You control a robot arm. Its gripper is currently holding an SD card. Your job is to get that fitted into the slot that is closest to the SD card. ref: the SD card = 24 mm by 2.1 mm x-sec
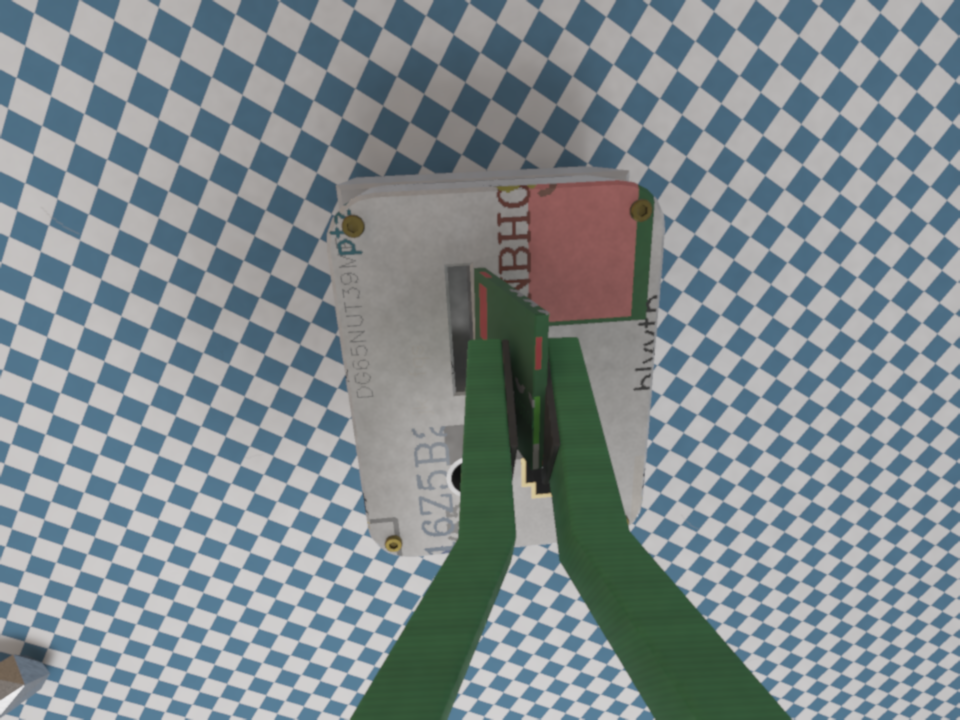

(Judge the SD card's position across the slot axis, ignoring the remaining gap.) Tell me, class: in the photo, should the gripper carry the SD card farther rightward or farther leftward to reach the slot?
It should carry it farther leftward.
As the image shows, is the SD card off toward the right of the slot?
Yes
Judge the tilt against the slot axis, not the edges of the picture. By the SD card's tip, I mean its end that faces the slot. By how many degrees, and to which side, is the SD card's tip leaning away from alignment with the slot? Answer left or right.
10 degrees, left
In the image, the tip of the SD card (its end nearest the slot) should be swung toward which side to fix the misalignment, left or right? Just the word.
right
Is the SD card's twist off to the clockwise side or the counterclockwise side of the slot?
clockwise
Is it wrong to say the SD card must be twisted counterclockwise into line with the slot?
No
